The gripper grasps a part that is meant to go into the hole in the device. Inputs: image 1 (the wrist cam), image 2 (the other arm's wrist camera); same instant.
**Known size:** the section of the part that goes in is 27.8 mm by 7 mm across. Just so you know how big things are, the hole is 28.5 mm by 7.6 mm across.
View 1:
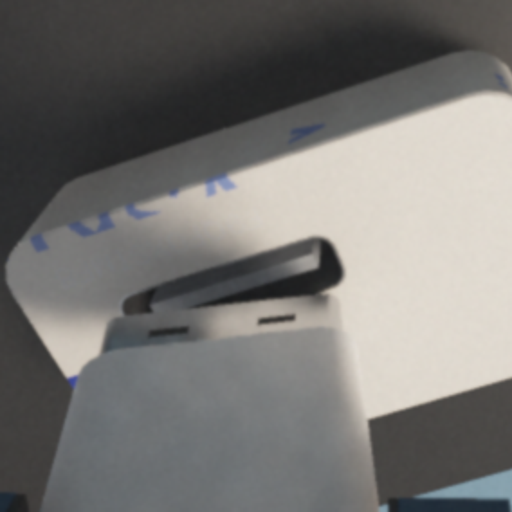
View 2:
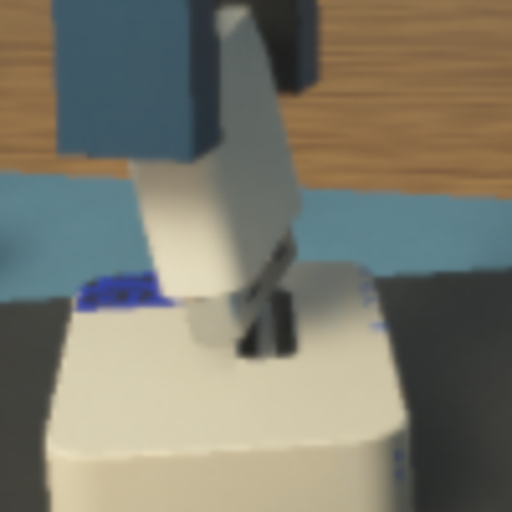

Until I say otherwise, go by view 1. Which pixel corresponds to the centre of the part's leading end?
(227, 324)
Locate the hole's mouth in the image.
(232, 290)
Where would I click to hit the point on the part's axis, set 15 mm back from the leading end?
(219, 443)
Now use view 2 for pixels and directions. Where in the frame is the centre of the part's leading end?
(247, 297)
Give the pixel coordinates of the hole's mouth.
(265, 322)
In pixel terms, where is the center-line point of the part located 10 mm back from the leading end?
(230, 228)
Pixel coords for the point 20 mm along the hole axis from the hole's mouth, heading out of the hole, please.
(255, 176)
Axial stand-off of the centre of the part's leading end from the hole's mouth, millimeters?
3.2 mm
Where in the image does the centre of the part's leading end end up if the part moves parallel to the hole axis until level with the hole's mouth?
(249, 320)
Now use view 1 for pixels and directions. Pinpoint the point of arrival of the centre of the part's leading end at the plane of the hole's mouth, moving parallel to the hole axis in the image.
(232, 305)
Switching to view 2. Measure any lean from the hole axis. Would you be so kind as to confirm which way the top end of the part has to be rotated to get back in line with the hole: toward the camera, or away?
Away
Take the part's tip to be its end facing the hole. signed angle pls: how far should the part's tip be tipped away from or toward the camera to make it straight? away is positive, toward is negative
-4.5°
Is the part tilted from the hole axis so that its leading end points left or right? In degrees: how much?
9.5 degrees right
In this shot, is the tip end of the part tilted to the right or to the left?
It's tilted to the right.
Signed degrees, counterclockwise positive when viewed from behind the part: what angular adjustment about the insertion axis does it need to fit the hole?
+19.7
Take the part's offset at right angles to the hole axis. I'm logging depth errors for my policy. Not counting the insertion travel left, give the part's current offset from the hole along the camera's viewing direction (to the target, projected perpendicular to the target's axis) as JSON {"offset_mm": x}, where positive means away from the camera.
{"offset_mm": 0.9}
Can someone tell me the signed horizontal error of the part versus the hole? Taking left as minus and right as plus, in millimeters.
-2.1 mm
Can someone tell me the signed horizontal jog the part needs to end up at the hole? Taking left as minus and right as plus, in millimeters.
+2.1 mm
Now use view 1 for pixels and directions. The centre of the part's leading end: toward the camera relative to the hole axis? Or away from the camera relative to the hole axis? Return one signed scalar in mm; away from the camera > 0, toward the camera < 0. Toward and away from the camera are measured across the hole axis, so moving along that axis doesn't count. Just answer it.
2.2
